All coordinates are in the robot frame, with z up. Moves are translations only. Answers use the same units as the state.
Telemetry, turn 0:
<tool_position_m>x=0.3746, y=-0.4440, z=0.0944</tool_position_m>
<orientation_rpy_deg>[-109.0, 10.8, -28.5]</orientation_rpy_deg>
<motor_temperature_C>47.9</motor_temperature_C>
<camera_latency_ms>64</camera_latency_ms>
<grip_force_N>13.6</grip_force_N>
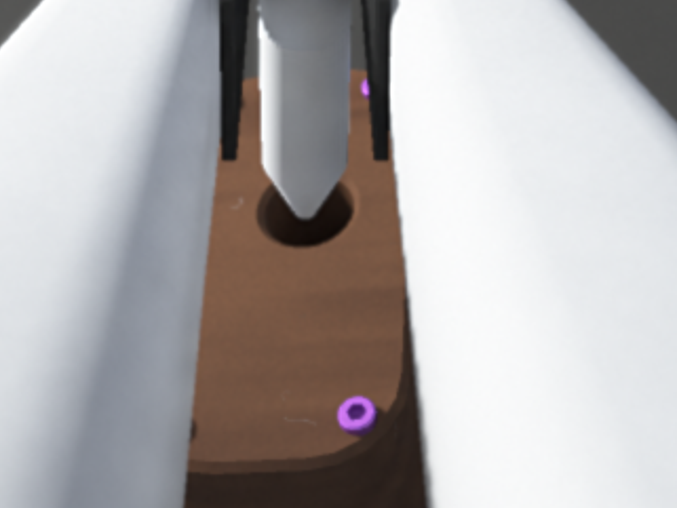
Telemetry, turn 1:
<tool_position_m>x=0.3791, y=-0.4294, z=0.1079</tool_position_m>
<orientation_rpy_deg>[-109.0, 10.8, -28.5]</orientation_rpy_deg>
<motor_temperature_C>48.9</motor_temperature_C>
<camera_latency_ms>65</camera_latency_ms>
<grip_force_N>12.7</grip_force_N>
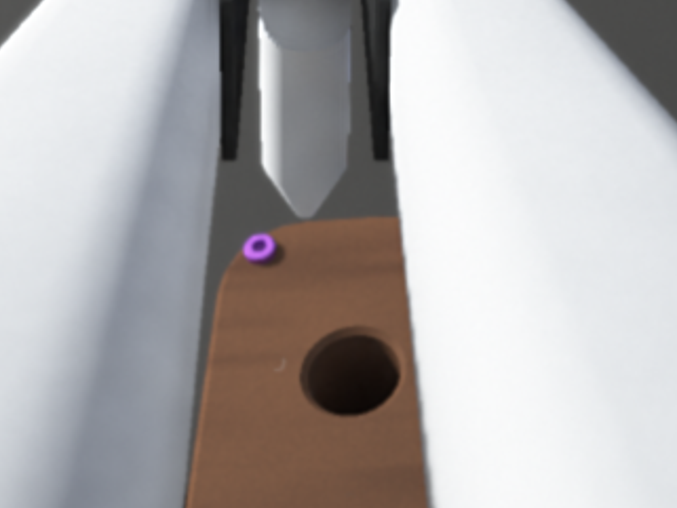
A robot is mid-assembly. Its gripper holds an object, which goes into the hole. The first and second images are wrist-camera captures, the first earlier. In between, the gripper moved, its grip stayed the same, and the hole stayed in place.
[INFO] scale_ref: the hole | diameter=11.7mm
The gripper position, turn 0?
x=0.3746, y=-0.4440, z=0.0944
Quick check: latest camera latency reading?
65 ms
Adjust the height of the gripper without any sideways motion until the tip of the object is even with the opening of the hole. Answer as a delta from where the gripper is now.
x=0.0000, y=0.0000, z=-0.0309
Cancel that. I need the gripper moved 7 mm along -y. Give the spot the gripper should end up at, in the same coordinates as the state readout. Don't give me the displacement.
x=0.3791, y=-0.4364, z=0.1079
